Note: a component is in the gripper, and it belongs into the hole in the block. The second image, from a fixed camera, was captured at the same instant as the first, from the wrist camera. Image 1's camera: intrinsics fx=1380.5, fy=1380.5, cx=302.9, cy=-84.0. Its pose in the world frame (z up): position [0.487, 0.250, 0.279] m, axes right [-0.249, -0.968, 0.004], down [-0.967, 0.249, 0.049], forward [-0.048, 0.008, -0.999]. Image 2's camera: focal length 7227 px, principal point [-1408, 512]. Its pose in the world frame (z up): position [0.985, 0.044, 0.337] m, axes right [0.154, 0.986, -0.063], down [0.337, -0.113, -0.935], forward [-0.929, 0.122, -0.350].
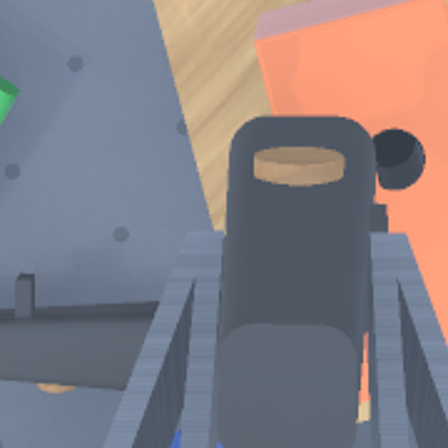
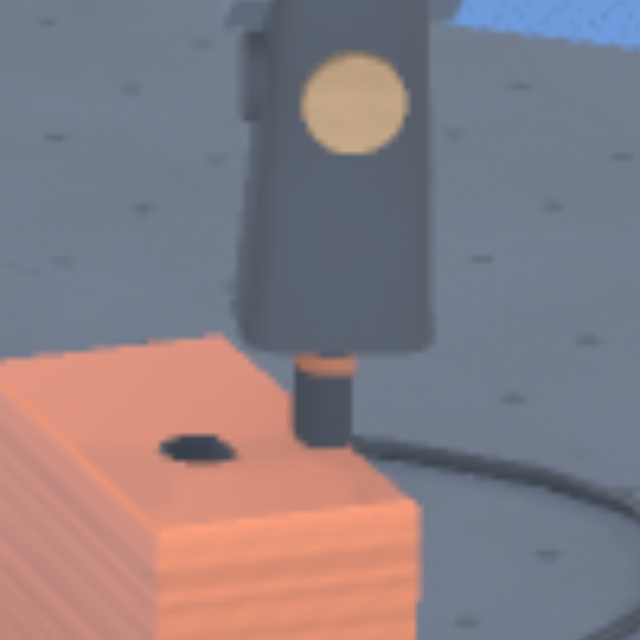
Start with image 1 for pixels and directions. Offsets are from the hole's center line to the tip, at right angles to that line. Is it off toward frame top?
No
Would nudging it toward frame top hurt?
No
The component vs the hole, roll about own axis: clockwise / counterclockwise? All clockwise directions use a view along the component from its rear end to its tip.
Clockwise
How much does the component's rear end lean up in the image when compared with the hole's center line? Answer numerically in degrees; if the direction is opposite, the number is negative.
1
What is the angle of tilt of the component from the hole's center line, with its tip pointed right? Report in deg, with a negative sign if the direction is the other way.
1
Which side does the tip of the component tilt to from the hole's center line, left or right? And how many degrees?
1° right
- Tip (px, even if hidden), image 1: [303, 169]
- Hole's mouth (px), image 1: [394, 159]
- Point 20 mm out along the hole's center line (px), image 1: [408, 205]
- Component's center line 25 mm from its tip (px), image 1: [299, 227]
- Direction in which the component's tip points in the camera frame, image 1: [0.02, -0.04, 1.00]
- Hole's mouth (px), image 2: [201, 448]
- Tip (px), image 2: [326, 439]
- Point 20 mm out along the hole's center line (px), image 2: [205, 218]
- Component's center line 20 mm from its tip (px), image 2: [337, 209]
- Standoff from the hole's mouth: 0.2 mm
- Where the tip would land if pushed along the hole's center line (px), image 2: [326, 441]
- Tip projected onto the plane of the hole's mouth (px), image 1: [303, 168]
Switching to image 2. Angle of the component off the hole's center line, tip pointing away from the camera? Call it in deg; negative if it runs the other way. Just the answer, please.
1
